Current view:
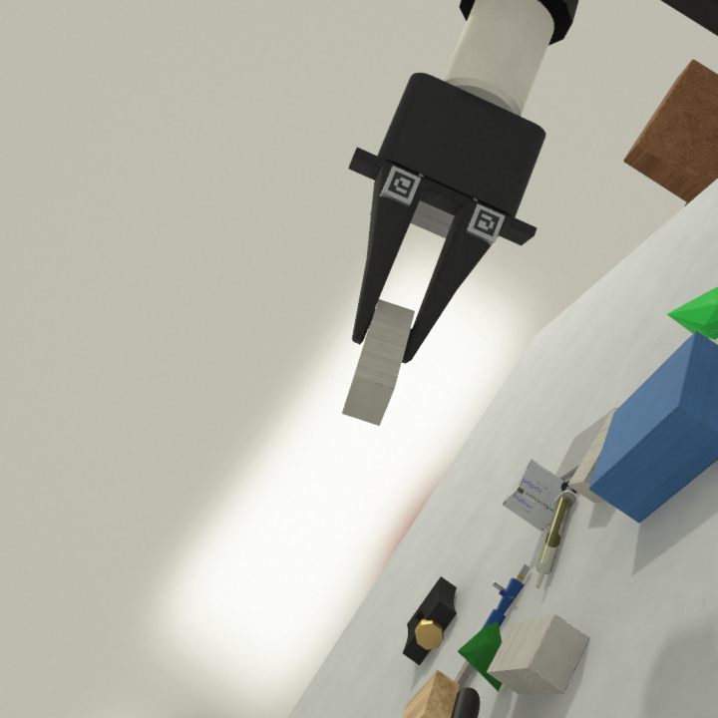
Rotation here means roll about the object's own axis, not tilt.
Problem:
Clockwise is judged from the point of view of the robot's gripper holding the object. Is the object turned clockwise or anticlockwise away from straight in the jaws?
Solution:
clockwise

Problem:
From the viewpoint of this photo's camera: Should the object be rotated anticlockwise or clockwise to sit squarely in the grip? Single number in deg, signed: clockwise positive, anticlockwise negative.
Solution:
7

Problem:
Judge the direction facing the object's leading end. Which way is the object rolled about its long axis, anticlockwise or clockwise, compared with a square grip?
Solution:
anticlockwise
